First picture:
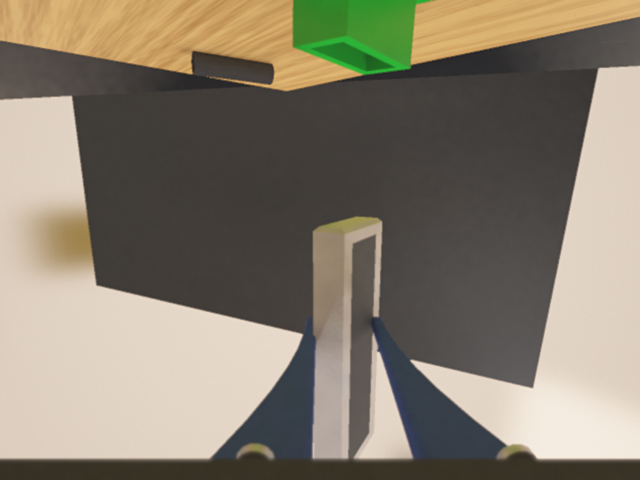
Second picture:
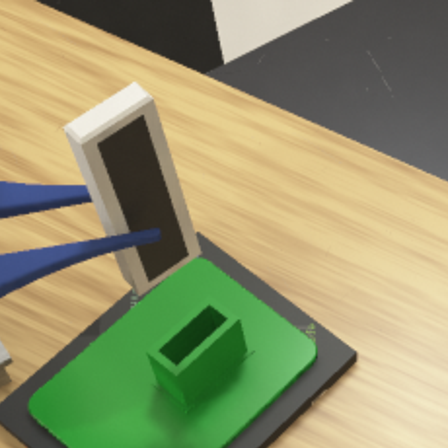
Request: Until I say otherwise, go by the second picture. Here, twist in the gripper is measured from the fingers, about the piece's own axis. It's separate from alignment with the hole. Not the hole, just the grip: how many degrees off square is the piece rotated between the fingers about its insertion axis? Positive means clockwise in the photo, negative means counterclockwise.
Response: -30.2°
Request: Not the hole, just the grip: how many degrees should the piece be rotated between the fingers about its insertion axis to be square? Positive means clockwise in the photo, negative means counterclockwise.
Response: 30.2°
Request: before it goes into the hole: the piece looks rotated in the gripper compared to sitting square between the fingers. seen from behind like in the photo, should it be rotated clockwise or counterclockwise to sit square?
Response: clockwise
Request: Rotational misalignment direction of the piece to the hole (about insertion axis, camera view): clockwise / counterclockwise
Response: clockwise
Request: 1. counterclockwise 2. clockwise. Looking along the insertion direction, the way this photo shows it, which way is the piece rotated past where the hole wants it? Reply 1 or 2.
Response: 2
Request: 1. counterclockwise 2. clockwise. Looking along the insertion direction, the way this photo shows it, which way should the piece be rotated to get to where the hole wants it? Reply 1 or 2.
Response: 1
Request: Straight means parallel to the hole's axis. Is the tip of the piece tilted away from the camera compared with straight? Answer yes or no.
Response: no
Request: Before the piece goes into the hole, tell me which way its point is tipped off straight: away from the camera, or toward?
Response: Toward
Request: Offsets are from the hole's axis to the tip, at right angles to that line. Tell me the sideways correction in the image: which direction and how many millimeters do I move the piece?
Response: Right, 3.4 mm
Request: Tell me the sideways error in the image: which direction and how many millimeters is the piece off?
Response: Left, 3.4 mm
